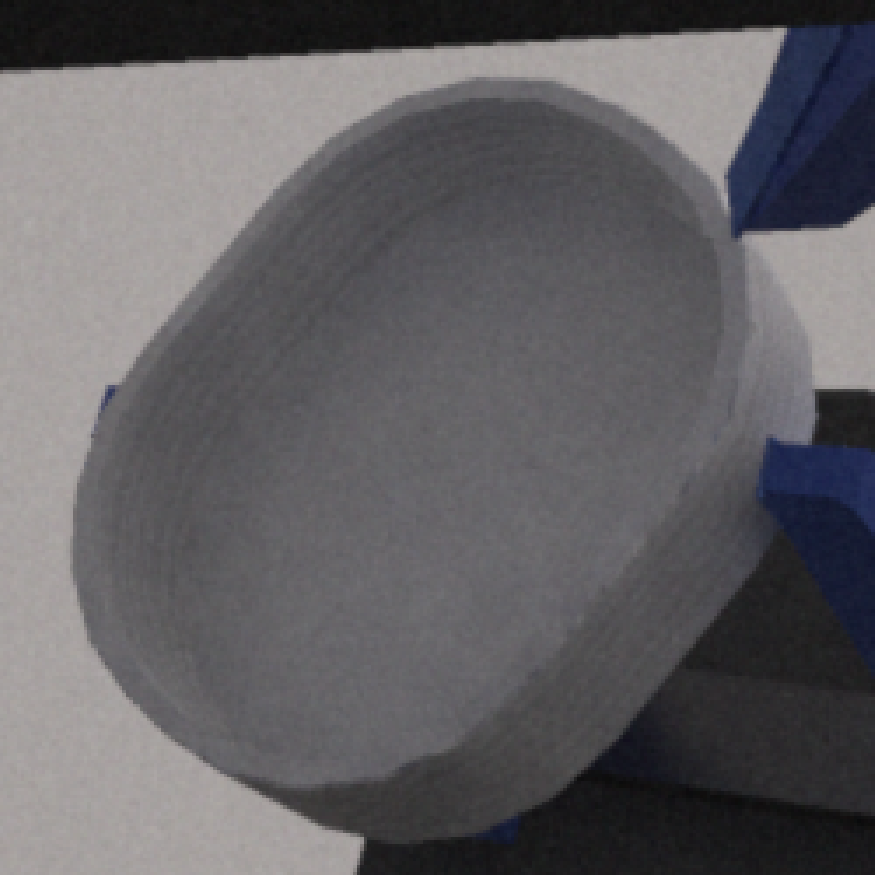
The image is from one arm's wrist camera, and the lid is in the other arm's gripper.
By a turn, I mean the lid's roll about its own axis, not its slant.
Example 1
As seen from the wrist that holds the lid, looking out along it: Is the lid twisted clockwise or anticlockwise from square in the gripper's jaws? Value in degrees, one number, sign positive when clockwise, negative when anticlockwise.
-29
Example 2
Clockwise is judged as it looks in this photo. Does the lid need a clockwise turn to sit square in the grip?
No
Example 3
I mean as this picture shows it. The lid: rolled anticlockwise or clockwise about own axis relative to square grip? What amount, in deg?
29 degrees clockwise
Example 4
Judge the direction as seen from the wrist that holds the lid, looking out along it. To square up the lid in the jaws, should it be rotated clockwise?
Yes
